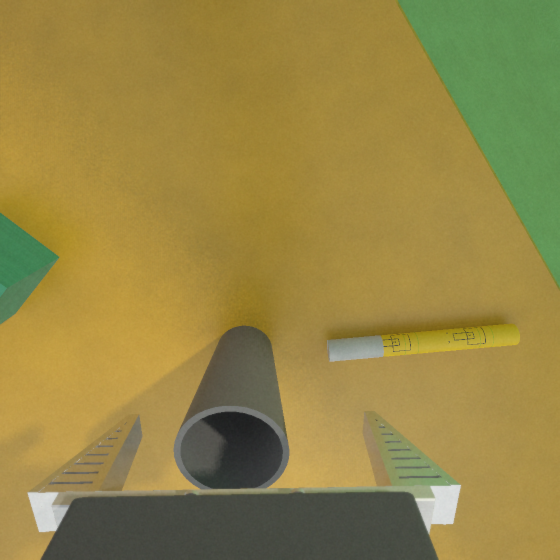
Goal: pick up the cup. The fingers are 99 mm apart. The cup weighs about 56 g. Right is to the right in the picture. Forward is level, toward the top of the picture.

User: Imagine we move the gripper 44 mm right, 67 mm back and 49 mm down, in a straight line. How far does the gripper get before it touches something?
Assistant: About 74 mm

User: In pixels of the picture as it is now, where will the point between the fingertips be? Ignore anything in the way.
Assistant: [329, 456]

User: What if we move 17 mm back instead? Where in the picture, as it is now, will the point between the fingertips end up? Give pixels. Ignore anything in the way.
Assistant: [253, 454]

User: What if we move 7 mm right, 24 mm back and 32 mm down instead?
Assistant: [270, 419]

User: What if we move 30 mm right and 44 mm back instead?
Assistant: [317, 497]

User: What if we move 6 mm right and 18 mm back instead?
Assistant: [266, 454]

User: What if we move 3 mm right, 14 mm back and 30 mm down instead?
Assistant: [261, 407]

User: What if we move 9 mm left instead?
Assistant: [233, 424]

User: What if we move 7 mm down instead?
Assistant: [253, 413]
